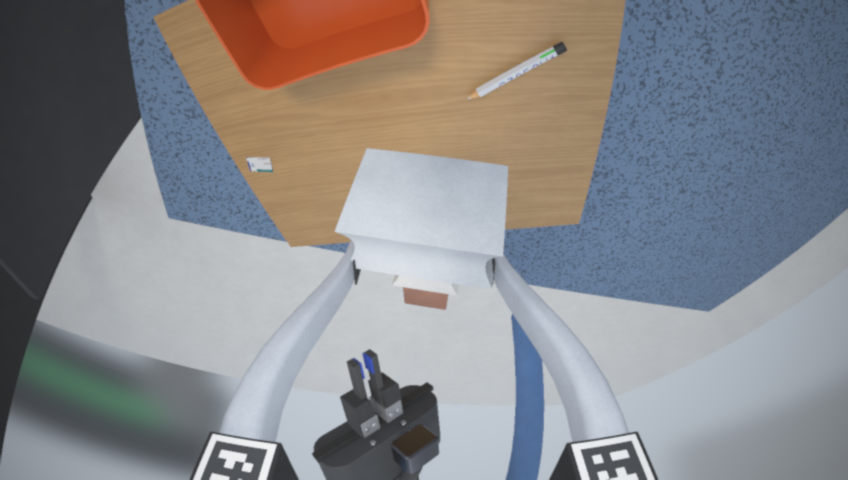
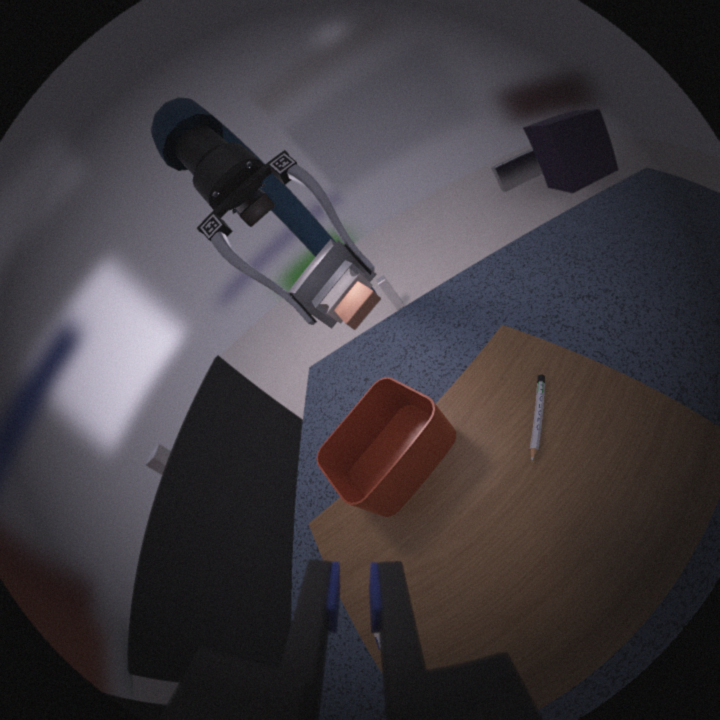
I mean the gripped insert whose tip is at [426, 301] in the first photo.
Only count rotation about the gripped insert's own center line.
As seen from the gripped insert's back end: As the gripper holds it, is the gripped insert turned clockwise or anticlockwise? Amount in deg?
Clockwise, 10°
